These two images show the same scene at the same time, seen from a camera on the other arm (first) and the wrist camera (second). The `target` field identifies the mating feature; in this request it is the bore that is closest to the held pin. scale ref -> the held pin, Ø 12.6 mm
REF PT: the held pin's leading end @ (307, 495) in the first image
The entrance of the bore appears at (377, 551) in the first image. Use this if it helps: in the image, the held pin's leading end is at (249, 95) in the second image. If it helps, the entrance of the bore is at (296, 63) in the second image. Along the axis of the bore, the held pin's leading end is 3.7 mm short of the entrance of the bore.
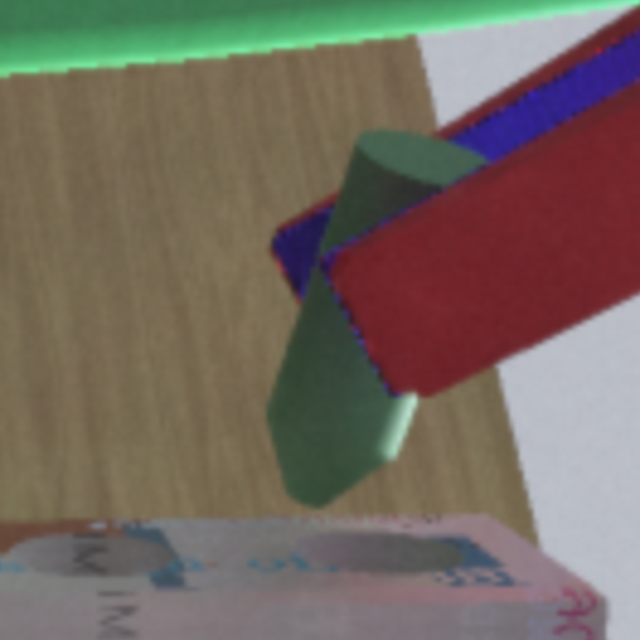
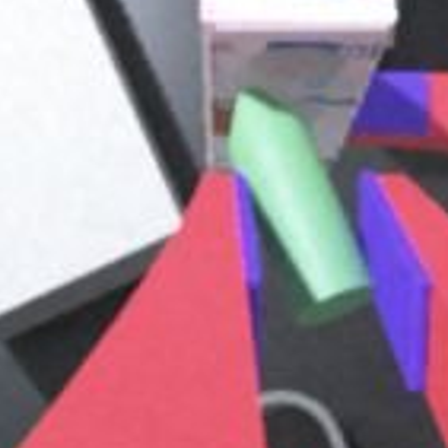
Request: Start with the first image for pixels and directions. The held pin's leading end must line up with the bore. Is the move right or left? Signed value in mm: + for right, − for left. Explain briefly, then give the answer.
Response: Tip at (307, 495), bore at (377, 551)
Gap along the axis ≈ 3.7 mm
Pushed straight in, it lands at (305, 532)
Its miss has a component of 71.7 px left
Scale that way ≈ 10.99 px/mm
Offset = 71.7 / 10.99 = 6.5 mm
=> 6.5

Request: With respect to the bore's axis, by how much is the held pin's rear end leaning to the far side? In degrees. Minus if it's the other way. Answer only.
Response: -17

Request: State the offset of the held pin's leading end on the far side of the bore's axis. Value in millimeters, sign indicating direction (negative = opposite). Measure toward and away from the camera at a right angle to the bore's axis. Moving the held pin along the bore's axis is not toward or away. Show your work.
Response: The first image: tip at (307, 495), bore at (377, 551)
The second image: tip at (249, 95), bore at (296, 63)
Let g be the gap along the axis, d the offset away from the first image's camera, and s the offset to the right in the first image
s ≈ -6.5 mm
In the first image it looks 5.0 mm out along the axis: 0.97 g + 0.26 d + 0.01 s = 5.0
In the second image it looks -7.4 mm across the axis (right is positive): -0.94 d + 0.34 s = -7.4
Solving: g = 3.7 mm, d = 5.5 mm
=> 5.5

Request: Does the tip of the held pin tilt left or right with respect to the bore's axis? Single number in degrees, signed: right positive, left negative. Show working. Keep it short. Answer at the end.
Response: Tip at (307, 495)
30 mm back along its center line: (409, 212)
If it were straight, that would be at (318, 181)
The difference has a component of 92.4 px right
At about 11.56 px/mm, that's 92.4 / 11.56 = 8.0 mm
Its rear end leans asin(8.0 / 30) = 15° that way, so its tip points left
=> -15
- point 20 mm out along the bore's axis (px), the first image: (386, 337)
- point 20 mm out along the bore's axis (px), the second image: (299, 193)
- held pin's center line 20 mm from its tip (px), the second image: (297, 209)
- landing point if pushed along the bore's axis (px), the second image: (249, 73)

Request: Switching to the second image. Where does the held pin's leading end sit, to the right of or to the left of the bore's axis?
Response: left
